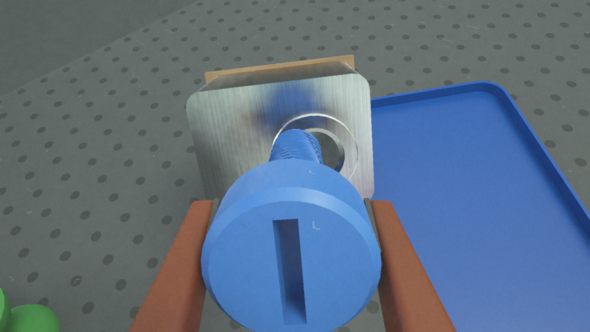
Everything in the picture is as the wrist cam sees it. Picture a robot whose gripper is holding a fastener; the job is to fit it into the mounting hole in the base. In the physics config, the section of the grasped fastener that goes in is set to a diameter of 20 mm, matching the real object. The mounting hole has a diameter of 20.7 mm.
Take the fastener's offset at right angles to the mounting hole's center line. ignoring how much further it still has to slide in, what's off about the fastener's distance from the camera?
it's too close
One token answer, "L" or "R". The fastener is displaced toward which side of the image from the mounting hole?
L
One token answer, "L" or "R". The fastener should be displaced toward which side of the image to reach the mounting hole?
R
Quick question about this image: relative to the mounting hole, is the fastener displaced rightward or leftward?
It's displaced leftward.
